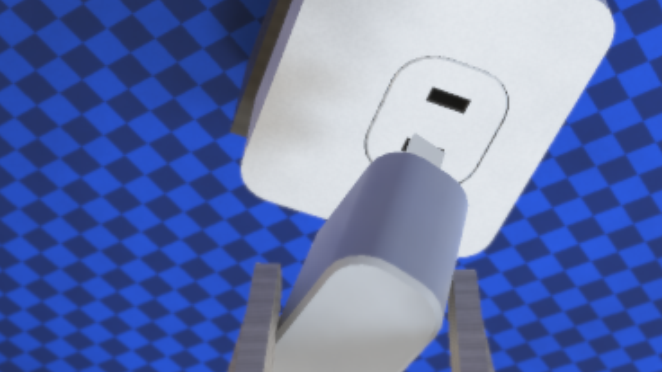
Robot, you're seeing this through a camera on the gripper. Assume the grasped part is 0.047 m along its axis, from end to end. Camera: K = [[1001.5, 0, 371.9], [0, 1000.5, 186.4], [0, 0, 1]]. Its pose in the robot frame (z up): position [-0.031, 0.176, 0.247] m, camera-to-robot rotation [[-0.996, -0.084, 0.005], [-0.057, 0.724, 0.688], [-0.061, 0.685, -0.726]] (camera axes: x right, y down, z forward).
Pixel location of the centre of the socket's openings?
(435, 125)
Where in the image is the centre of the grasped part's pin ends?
(408, 169)
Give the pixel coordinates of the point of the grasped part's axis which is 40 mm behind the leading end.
(360, 310)
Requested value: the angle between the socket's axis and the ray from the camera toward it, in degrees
33°
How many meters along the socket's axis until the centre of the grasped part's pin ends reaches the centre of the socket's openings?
0.024 m
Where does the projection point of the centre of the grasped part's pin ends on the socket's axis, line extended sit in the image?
(439, 198)
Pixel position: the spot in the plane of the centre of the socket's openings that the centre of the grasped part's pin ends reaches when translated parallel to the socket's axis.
(406, 98)
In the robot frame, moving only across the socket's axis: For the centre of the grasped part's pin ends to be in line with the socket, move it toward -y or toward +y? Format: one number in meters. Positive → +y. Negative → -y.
+0.006
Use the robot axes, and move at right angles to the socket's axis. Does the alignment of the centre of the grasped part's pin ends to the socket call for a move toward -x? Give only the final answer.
yes
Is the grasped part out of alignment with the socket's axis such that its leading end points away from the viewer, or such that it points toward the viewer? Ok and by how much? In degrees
away, 5°
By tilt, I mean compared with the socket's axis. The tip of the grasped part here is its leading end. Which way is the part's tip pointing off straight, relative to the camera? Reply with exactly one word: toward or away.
away
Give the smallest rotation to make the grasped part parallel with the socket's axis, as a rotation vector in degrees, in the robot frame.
[-4, -11, -1]
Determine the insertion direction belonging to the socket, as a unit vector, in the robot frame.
[0.04, 0.12, -0.99]
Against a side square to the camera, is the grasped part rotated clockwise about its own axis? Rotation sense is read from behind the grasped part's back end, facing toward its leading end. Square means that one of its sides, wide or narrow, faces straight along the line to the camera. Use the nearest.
yes
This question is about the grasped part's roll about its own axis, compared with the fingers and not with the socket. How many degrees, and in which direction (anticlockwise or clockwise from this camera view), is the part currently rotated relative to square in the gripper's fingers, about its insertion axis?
30°, clockwise
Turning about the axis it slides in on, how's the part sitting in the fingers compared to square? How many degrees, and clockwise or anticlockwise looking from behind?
30 degrees clockwise
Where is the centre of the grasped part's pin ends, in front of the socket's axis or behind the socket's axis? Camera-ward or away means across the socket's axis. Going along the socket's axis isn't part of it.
in front
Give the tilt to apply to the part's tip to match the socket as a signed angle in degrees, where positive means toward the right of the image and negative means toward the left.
-10°
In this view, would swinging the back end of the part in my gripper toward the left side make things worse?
Yes
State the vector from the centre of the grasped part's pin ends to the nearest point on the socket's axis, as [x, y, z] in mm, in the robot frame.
[-6.2, 6.0, 0.5]
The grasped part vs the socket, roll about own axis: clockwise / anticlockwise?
clockwise
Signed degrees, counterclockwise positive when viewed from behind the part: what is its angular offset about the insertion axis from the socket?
-10
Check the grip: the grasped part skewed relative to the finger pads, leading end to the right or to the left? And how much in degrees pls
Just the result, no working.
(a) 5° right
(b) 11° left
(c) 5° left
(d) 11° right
d
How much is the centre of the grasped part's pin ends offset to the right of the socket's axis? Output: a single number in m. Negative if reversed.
-0.005
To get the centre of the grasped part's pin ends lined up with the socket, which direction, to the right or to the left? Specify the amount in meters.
right, 0.005 m
